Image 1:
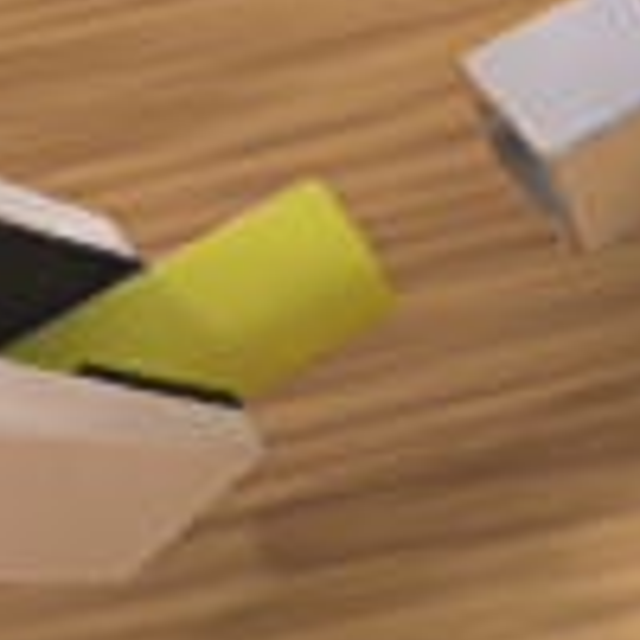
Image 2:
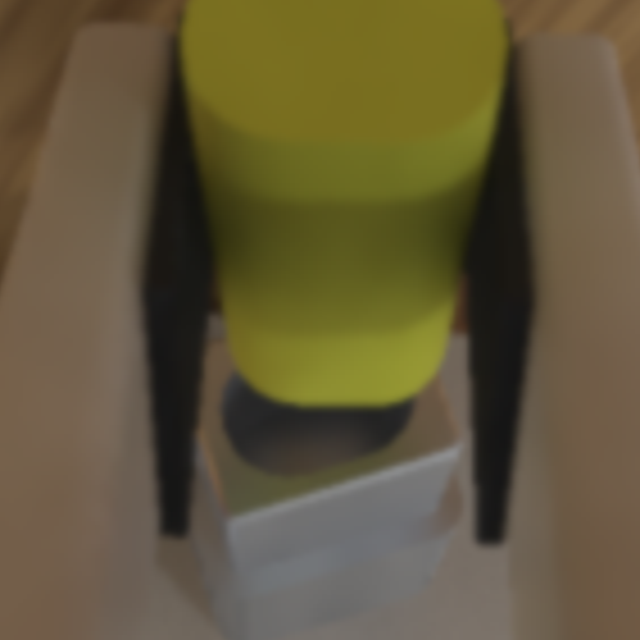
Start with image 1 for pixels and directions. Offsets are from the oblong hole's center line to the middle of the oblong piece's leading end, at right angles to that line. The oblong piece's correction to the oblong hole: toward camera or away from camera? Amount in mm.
Toward camera, 1 mm.

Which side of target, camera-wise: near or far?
Far.

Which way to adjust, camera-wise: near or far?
Near.
